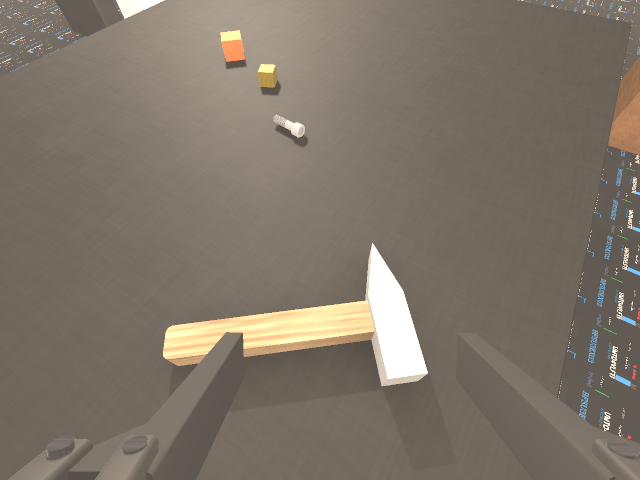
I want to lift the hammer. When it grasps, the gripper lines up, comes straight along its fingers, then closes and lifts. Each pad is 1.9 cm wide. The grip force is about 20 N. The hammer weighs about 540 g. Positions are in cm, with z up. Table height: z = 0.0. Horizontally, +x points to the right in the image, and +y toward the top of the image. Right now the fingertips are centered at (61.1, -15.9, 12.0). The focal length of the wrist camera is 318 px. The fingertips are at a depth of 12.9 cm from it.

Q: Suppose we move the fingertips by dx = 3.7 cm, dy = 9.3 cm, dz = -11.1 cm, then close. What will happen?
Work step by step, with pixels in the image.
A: Open fingertips: (328, 275) and (429, 275)
Their height above the table: 1.0 cm
Way in: clear.
The fingers overlap it by 3.1 cm from their tips.
Width at the pads: 2.7 cm
Once gripped, the pads press on it about 5° from head-on.
Weight: about 540 g
Center of mass: (378, 322)
The pads can hold that.
Answer: It's held firmly, and lifts cleanly.
